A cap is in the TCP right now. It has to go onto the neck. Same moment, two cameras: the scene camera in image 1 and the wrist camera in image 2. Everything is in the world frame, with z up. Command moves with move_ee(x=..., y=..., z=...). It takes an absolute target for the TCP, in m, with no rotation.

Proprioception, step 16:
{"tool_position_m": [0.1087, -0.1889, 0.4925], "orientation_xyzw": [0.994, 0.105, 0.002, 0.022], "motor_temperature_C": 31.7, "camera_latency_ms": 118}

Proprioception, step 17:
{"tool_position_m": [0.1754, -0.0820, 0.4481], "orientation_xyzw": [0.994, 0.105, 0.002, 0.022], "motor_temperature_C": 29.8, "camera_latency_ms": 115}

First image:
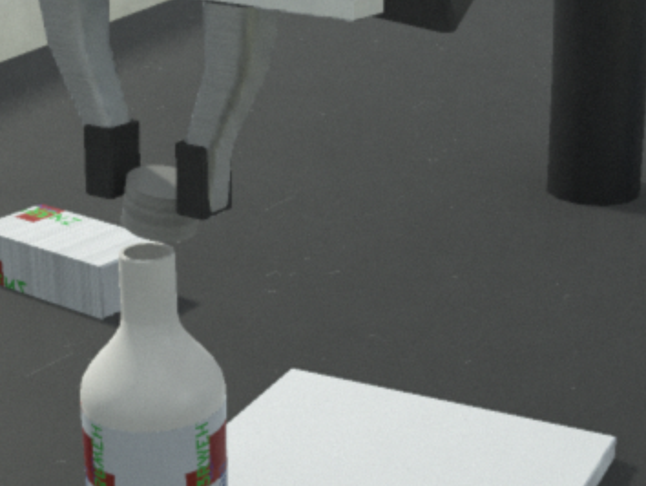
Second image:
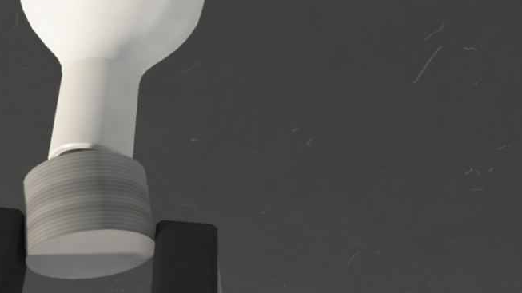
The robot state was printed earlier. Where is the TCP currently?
[0.1754, -0.0820, 0.4481]
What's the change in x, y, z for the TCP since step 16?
[0.0667, 0.1069, -0.0444]
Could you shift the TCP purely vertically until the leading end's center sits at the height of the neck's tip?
move_ee(x=0.1754, y=-0.0820, z=0.4422)
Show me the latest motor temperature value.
29.8 C
